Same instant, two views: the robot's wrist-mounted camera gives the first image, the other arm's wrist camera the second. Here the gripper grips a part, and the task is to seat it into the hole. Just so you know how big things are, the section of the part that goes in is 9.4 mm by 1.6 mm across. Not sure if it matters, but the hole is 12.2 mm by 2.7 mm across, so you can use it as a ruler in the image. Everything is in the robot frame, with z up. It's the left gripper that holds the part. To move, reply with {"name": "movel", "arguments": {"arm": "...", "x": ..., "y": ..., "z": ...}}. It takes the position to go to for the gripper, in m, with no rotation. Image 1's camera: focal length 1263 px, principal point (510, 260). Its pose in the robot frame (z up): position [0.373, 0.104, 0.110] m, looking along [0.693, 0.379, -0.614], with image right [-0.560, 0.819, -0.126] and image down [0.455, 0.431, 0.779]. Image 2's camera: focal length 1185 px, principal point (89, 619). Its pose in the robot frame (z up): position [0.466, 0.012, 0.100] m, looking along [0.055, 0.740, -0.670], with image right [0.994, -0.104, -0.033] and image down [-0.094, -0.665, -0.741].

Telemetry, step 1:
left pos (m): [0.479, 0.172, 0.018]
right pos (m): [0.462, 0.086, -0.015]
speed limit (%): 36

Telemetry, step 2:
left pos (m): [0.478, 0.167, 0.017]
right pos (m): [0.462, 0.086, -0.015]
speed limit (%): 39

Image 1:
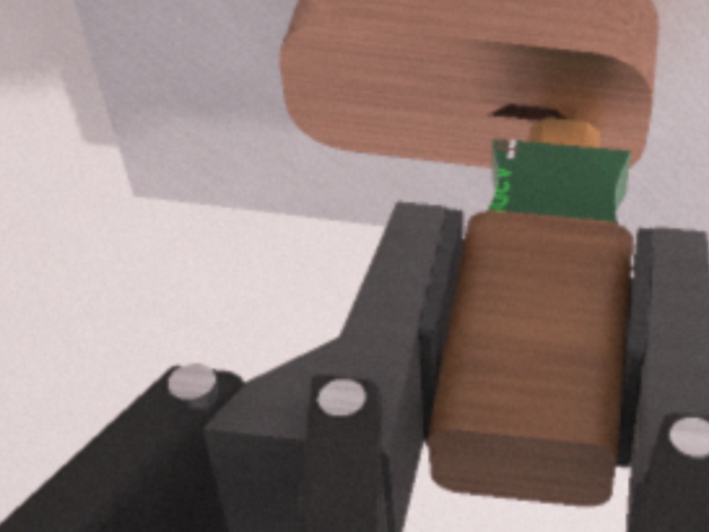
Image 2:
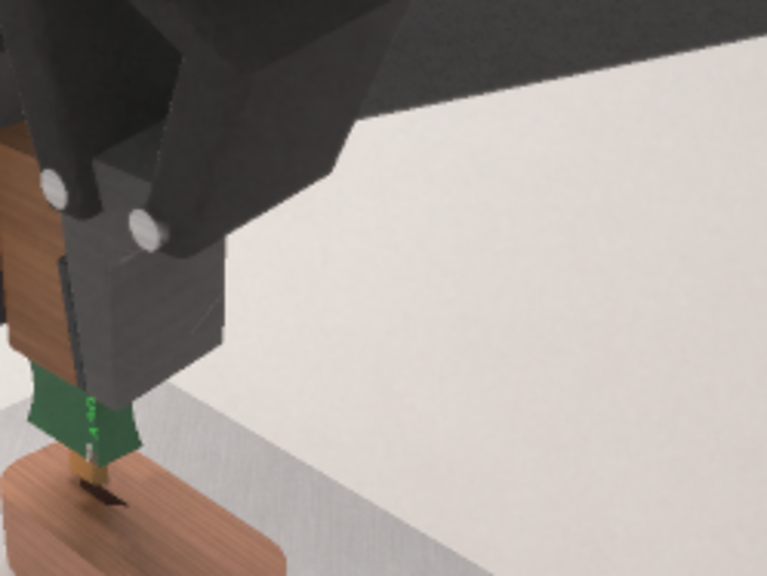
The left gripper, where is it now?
[0.478, 0.167, 0.017]

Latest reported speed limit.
39%

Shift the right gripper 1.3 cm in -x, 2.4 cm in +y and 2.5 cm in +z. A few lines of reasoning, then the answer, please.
Now at [0.462, 0.086, -0.015]
Move by [-0.013, 0.024, 0.025]
x: 0.462 - 0.013 = 0.449
y: 0.086 + 0.024 = 0.110
z: -0.015 + 0.025 = 0.010
Final answer: {"name": "movel", "arguments": {"arm": "right", "x": 0.449, "y": 0.110, "z": 0.010}}
